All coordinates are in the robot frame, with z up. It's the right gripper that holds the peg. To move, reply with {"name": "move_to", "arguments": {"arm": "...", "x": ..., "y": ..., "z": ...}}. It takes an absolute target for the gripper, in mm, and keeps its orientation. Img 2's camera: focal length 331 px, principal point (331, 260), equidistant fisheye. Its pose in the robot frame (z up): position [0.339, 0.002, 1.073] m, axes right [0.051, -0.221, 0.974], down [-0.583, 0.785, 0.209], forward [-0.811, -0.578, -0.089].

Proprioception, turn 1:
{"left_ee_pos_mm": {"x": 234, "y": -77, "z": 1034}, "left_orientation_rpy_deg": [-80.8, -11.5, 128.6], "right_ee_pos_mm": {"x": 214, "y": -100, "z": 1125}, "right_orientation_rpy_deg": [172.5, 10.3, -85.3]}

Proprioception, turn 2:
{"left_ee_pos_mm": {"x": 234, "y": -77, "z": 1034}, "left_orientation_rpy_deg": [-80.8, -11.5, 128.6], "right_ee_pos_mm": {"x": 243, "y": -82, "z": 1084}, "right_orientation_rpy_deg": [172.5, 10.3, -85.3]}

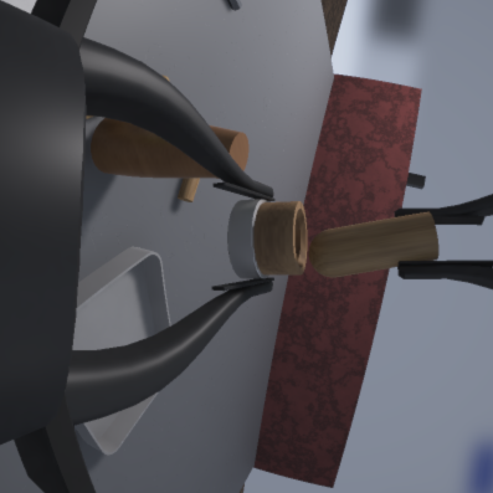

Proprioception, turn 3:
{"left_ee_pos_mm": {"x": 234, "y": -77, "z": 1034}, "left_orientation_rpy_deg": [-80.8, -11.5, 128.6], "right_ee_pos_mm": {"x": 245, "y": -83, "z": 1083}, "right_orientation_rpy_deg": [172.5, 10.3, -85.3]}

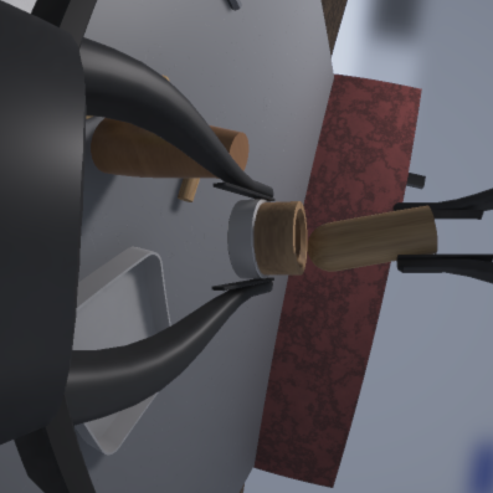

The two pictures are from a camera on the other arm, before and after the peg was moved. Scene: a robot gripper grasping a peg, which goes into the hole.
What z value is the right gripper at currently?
1083 mm
